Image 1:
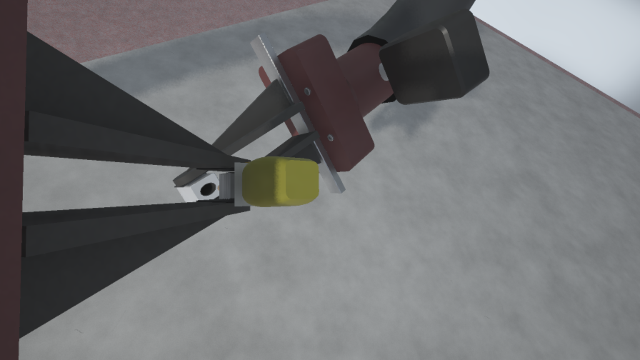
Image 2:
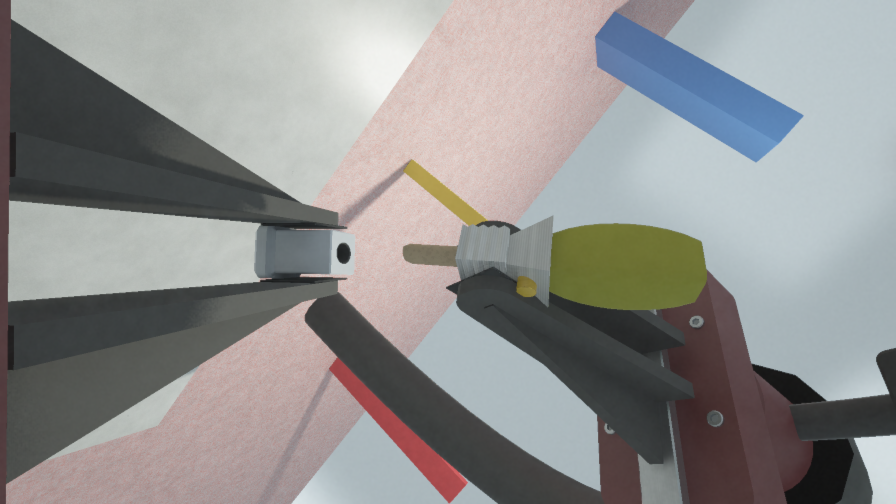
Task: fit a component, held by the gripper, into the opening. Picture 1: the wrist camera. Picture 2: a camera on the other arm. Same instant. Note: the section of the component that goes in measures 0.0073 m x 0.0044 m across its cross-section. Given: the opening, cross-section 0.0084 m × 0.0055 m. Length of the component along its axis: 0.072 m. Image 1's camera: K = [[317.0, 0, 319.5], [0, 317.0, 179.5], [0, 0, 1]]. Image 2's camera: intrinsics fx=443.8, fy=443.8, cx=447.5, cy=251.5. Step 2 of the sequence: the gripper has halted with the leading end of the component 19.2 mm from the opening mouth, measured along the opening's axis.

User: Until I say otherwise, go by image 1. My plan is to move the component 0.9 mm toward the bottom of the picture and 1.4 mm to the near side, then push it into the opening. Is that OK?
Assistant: Not yet. Tilt the component's back end 3 deg toward the bottom of the picture, pivoting on its leading end. Twist it 32 deg counterclockwise, as seen from its back end. Then make that move, and guide it straight in.
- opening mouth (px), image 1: [208, 189]
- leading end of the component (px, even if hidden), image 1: [223, 188]
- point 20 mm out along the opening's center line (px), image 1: [221, 189]
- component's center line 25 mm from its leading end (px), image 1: [243, 185]
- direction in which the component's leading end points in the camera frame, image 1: [-0.58, 0.06, 0.81]
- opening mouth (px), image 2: [343, 253]
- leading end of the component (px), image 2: [405, 253]
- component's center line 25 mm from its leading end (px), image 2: [496, 259]
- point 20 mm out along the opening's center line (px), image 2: [410, 253]
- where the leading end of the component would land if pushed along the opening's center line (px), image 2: [341, 253]
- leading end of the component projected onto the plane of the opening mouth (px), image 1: [210, 187]

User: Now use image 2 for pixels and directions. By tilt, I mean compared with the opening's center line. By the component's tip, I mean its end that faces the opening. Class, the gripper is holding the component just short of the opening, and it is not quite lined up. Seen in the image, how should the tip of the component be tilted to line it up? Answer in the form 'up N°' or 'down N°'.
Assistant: down 3°

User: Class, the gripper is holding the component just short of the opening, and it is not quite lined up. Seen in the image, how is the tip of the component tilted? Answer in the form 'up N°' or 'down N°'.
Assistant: up 3°
